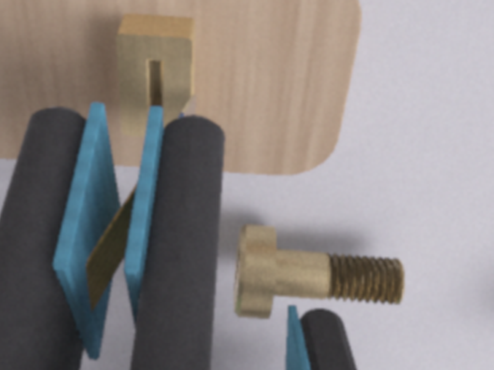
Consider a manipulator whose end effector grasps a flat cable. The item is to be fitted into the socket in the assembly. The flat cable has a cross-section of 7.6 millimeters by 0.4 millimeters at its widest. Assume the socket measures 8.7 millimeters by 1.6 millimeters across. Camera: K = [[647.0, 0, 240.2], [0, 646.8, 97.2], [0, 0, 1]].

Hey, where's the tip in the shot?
(194, 116)
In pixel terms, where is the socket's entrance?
(155, 89)
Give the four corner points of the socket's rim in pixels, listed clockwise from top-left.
(148, 61), (160, 62), (161, 116), (149, 115)
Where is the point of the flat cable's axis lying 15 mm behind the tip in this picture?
(146, 193)
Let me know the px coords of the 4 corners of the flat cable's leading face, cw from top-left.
(192, 94), (196, 94), (195, 138), (192, 137)
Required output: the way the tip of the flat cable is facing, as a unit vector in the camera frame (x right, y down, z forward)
[0.31, -0.57, 0.76]
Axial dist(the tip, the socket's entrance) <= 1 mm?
Yes
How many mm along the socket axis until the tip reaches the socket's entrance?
1 mm
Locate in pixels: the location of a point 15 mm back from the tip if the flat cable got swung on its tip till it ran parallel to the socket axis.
(183, 198)
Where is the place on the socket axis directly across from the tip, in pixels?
(154, 92)
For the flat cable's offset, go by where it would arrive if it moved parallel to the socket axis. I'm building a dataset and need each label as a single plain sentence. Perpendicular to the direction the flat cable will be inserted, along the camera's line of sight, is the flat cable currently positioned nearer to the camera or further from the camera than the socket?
It is positioned further from the camera.
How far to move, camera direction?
3 mm toward the camera.
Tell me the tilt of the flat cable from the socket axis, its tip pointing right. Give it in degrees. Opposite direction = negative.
16
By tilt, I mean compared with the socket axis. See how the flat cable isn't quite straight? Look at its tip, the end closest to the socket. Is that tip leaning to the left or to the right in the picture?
Right
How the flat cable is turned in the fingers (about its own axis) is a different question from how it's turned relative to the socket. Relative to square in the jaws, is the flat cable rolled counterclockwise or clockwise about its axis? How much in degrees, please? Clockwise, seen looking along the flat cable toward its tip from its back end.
0°
